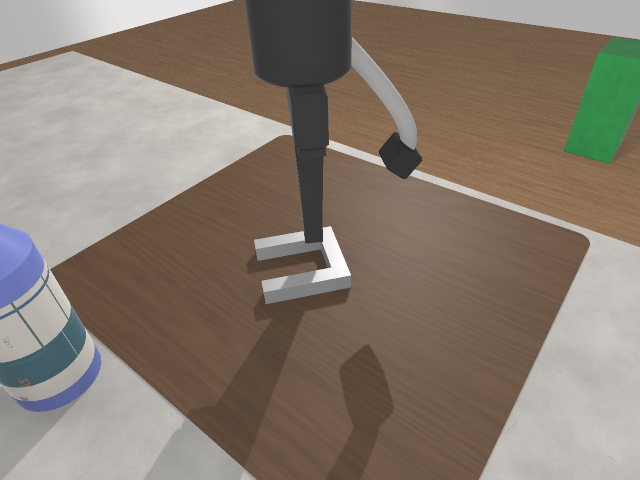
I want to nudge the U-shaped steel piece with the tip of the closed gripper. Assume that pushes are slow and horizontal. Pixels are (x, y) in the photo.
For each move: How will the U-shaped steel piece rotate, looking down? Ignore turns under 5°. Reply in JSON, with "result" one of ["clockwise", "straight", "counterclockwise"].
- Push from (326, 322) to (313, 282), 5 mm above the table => {"result": "straight"}
